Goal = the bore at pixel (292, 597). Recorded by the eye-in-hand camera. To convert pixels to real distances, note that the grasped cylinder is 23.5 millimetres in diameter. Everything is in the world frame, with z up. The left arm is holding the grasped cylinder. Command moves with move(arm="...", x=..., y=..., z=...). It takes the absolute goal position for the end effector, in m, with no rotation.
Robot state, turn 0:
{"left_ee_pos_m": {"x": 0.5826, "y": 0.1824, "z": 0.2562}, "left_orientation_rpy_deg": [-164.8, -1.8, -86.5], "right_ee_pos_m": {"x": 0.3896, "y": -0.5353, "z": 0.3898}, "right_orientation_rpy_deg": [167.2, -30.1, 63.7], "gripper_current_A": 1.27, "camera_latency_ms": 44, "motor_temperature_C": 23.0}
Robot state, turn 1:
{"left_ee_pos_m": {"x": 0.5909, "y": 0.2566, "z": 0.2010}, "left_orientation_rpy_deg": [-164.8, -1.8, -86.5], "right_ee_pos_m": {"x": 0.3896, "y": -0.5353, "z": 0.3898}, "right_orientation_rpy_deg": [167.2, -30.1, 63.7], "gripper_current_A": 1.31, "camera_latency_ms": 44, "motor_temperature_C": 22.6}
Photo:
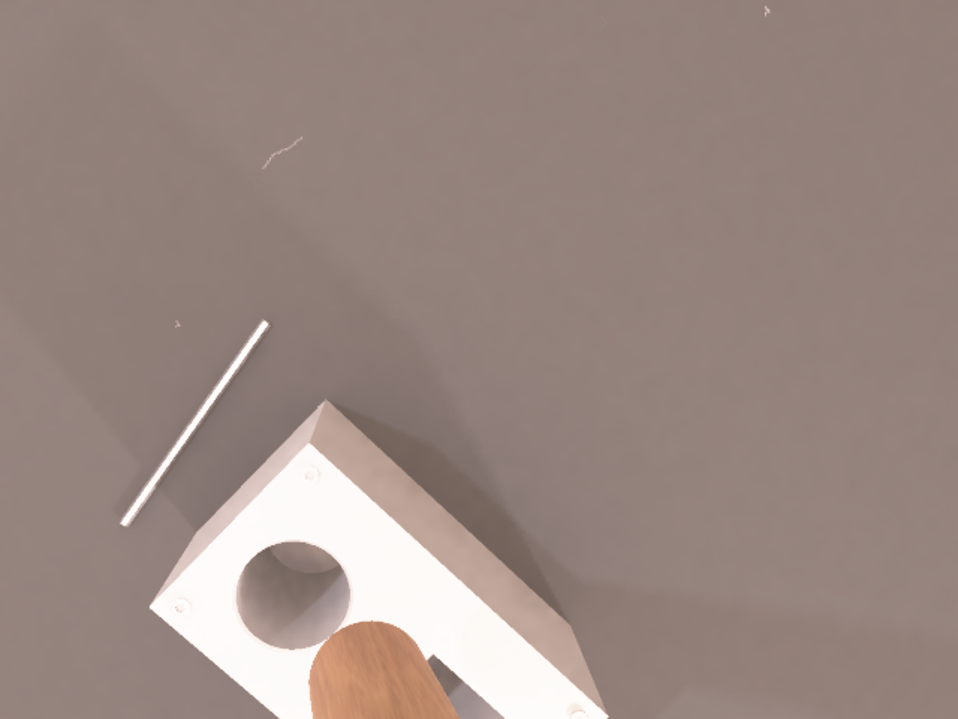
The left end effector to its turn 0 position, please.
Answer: move(arm="left", x=0.5826, y=0.1824, z=0.2562)

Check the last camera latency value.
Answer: 44 ms
